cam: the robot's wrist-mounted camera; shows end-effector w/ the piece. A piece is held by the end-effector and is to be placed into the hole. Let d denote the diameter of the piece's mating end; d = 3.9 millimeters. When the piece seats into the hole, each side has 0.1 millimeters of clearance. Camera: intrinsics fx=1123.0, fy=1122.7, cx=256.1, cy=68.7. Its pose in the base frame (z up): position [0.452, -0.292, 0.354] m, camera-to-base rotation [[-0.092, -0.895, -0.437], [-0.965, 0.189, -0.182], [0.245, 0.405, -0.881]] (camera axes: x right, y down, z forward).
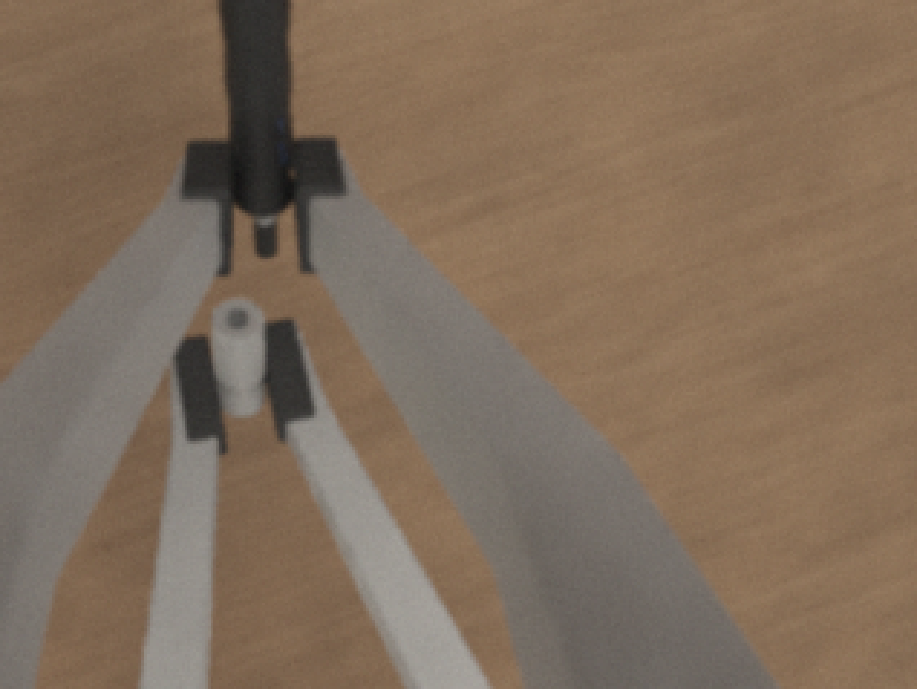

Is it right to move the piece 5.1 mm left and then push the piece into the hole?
No. Swing the piece's back end 3° farther from the camera, pivoting on its leading end. Then make that move, and guide it straight in.
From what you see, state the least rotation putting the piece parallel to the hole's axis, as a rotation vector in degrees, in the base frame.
[0, 3, -1]
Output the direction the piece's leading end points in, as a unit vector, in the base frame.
[-0.95, -0.03, -0.32]
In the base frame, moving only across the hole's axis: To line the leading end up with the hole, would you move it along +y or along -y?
+y
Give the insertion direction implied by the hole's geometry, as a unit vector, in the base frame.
[-0.96, 0.00, -0.27]
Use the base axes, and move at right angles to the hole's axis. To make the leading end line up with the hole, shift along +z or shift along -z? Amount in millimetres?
1.1 mm -z
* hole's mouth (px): (237, 318)
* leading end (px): (266, 249)
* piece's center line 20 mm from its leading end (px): (262, 164)
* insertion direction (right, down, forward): [0.02, 0.75, 0.66]
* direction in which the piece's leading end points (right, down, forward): [0.03, 0.72, 0.70]
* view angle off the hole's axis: 36°
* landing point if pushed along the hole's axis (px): (268, 317)
